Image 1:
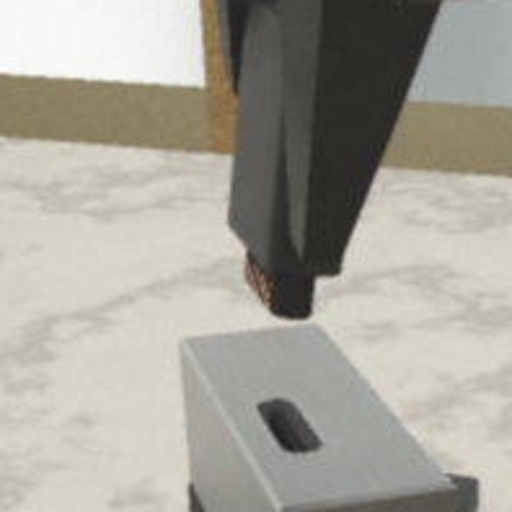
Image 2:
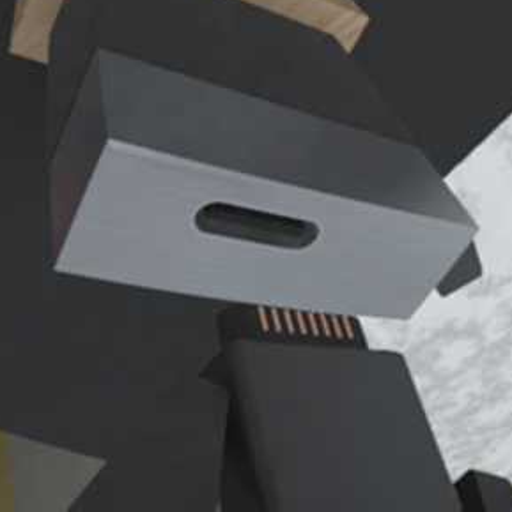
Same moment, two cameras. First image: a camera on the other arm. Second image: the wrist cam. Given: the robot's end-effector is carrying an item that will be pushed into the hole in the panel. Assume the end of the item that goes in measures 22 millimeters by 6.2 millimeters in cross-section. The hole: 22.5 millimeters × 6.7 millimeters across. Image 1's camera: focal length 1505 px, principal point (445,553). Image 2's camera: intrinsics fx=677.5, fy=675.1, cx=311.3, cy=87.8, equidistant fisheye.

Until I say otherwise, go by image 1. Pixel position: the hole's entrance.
(287,425)
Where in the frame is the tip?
(276,297)
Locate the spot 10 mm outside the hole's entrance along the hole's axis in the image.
(284,364)
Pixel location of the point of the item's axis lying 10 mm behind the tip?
(283,231)
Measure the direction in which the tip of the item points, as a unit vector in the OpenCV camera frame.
[-0.15, 0.90, 0.42]
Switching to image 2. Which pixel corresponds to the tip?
(291,321)
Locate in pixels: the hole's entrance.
(259,227)
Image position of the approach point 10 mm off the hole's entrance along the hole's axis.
(276,271)
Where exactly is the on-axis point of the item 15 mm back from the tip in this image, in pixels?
(319,420)
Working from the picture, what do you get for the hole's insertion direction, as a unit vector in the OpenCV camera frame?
[-0.32, -0.50, 0.80]
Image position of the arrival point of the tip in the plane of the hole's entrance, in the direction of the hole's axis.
(249,218)
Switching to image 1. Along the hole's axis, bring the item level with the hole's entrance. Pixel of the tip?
(283,432)
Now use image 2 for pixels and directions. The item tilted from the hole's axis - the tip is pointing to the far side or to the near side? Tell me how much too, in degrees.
7° to the near side
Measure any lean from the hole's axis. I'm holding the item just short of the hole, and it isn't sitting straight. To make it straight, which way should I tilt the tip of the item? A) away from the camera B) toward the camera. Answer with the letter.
A
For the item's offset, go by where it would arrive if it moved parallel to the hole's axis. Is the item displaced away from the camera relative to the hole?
No
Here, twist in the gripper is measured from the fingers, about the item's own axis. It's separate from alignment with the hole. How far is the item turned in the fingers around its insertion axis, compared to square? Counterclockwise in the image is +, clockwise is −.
-4°
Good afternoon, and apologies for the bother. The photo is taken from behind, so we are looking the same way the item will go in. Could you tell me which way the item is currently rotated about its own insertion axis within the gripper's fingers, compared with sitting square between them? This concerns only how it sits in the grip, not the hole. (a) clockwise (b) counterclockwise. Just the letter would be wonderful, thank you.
a
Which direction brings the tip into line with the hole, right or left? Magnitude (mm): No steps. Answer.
0.8 mm right
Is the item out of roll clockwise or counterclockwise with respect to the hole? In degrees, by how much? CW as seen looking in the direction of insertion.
0°
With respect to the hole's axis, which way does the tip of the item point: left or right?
Right
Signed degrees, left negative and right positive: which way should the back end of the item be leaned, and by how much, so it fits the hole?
+6°
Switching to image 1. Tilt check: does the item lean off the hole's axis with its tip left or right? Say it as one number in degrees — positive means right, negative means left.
-9
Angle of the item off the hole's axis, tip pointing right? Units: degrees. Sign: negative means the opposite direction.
-9
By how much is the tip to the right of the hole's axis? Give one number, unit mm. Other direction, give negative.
-0.7
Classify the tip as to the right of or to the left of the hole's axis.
Left
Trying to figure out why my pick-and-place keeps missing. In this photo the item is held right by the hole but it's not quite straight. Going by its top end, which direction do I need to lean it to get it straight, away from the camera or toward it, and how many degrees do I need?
Toward the camera, 2°
